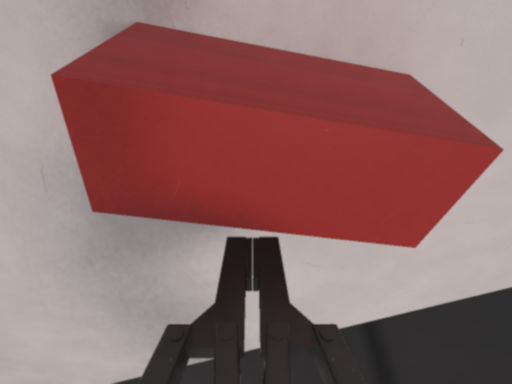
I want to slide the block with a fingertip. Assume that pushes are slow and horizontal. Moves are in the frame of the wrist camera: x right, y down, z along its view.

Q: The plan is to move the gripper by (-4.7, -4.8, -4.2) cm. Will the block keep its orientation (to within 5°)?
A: No.

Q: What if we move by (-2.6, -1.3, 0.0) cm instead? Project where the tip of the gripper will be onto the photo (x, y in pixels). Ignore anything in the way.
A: (191, 211)

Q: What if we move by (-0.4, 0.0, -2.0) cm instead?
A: (241, 254)

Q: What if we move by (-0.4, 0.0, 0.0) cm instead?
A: (242, 243)

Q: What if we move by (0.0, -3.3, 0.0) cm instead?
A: (251, 166)

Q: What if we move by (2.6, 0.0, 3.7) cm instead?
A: (300, 231)

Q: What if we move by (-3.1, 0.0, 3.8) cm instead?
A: (198, 230)

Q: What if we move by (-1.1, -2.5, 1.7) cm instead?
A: (230, 185)
